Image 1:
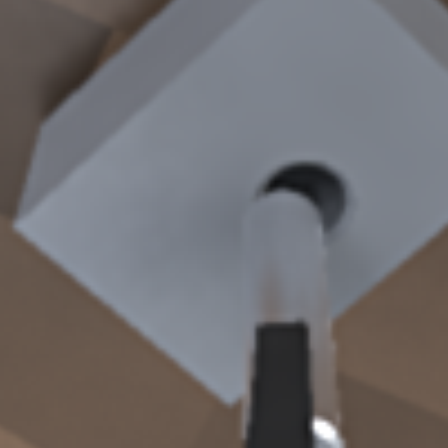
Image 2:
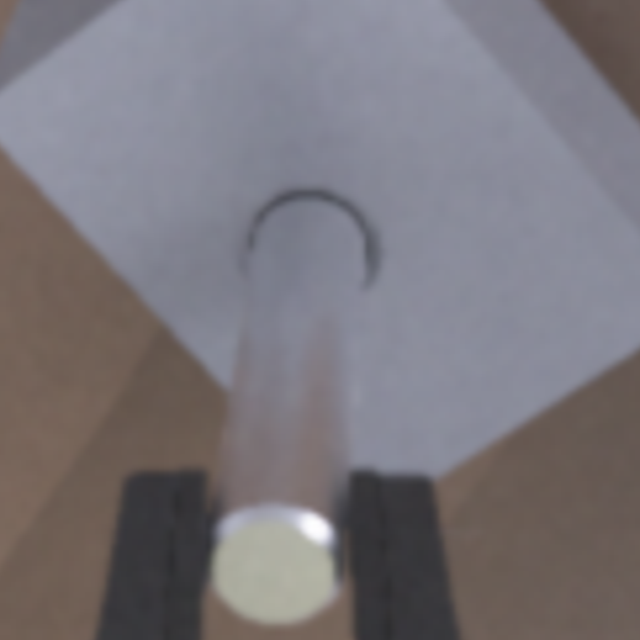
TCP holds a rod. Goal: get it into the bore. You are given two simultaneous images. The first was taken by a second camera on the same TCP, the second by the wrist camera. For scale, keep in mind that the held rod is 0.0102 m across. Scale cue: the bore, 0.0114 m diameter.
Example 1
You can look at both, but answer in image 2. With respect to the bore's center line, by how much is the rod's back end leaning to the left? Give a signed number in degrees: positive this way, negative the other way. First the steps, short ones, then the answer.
Tip at (309, 243)
30 mm back along its center line: (289, 427)
If it were straight, that would be at (293, 427)
The difference has a component of 4.4 px to the left
At about 12.72 px/mm, that's 4.4 / 12.72 = 0.3 mm
Its back end leans asin(0.3 / 30) = 1° that way, so its tip points to the right
=> 1
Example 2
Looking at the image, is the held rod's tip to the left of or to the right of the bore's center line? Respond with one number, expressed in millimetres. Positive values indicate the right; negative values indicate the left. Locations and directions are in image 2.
0.0
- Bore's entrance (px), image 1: (304, 205)
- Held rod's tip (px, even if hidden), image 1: (282, 222)
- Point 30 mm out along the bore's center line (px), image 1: (314, 331)
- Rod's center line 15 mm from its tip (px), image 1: (285, 283)
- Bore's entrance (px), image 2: (308, 250)
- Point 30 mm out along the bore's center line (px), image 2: (293, 430)
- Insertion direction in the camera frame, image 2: [0.07, -0.36, 0.93]
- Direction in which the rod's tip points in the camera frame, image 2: [0.08, -0.36, 0.93]
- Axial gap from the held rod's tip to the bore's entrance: 4.3 mm
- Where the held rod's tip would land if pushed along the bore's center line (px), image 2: (311, 221)
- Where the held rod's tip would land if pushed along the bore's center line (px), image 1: (281, 206)
